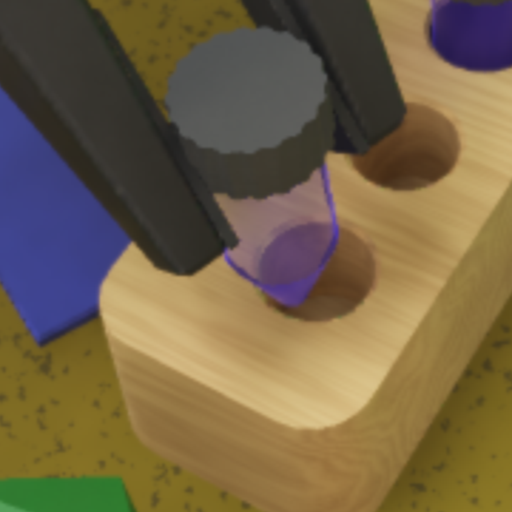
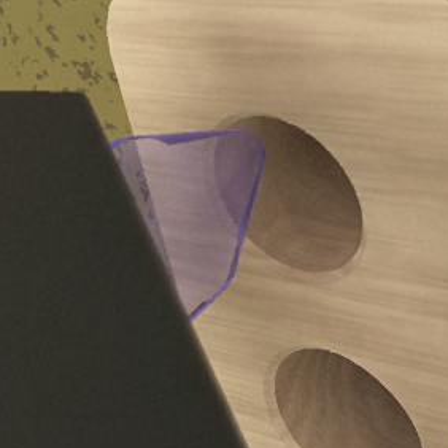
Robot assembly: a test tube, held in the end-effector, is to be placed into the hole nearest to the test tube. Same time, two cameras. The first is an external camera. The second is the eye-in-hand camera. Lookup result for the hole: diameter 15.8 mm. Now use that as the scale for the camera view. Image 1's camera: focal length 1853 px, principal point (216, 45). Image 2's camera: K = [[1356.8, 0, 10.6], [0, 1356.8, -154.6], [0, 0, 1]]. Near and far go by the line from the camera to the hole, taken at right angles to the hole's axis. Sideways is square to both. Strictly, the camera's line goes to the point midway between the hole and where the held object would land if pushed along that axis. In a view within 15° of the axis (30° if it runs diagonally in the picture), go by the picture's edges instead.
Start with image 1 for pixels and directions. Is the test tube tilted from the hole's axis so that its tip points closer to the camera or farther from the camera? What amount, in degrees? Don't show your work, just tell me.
0°
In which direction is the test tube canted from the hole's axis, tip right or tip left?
right
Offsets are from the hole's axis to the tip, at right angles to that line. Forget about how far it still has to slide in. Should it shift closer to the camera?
No
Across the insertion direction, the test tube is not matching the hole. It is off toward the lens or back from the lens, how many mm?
Toward the lens, 5.2 mm.
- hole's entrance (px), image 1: (315, 267)
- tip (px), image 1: (292, 294)
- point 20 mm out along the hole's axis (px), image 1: (305, 176)
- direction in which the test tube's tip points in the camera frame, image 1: [0.16, 0.65, 0.74]
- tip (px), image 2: (247, 147)
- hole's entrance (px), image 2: (280, 199)
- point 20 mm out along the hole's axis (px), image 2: (146, 319)
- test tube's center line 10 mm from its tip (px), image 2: (184, 199)
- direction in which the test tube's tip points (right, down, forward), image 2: [0.65, -0.29, 0.70]
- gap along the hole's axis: 2.2 mm
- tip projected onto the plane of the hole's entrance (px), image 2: (260, 136)
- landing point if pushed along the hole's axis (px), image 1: (293, 303)
